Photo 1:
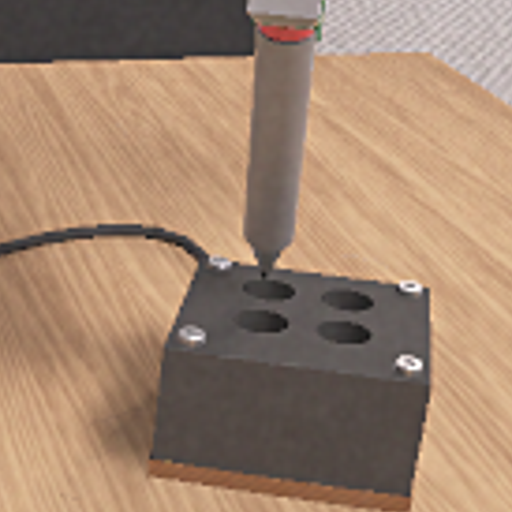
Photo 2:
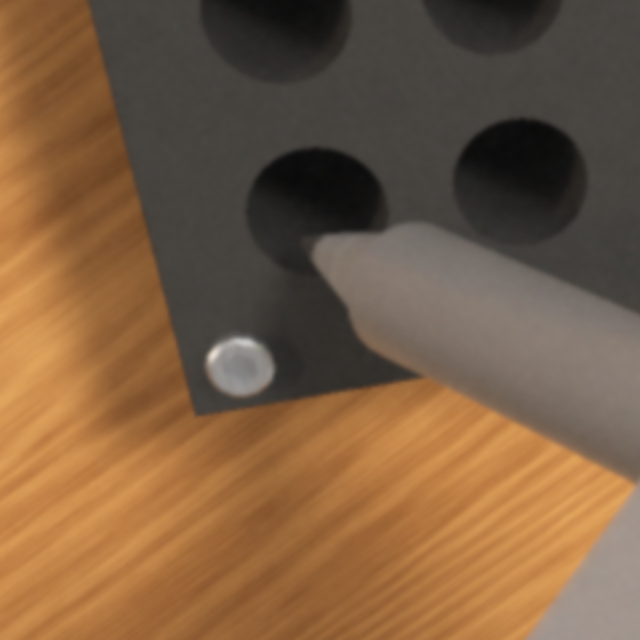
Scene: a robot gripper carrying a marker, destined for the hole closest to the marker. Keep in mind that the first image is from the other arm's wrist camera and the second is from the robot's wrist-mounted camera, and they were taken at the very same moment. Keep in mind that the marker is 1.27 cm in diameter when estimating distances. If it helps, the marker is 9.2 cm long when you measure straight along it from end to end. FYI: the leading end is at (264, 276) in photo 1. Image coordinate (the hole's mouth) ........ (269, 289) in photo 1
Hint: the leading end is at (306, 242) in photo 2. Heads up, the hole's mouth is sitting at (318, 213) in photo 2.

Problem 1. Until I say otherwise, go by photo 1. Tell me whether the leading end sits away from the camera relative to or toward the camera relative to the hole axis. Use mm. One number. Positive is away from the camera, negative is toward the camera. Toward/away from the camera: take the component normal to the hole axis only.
1.7
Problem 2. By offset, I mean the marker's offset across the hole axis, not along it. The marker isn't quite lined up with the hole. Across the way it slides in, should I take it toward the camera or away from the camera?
toward
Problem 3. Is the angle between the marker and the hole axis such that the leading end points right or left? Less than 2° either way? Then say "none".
none
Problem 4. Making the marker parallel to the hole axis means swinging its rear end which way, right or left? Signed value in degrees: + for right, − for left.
1
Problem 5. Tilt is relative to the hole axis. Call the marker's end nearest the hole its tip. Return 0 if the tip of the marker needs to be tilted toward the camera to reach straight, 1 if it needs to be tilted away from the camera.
0
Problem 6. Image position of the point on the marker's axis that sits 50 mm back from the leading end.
(277, 135)
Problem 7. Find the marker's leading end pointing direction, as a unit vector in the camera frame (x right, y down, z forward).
[0.05, 0.75, 0.65]
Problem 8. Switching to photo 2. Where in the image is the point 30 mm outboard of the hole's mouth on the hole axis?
(344, 347)
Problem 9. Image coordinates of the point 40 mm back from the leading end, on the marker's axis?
(565, 364)
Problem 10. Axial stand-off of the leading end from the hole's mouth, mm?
2.6 mm
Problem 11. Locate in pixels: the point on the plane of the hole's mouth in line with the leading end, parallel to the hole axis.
(304, 231)
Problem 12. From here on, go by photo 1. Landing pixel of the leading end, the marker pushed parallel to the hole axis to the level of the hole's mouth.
(263, 286)
